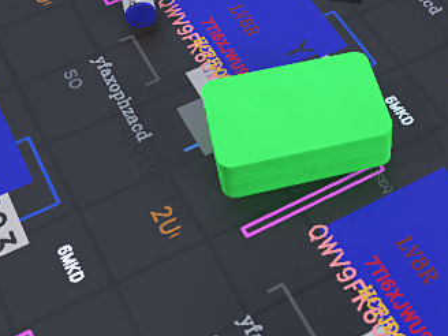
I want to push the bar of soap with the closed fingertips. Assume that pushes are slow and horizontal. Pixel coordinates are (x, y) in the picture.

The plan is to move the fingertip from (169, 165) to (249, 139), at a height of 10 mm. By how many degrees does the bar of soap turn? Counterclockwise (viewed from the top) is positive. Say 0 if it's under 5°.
0
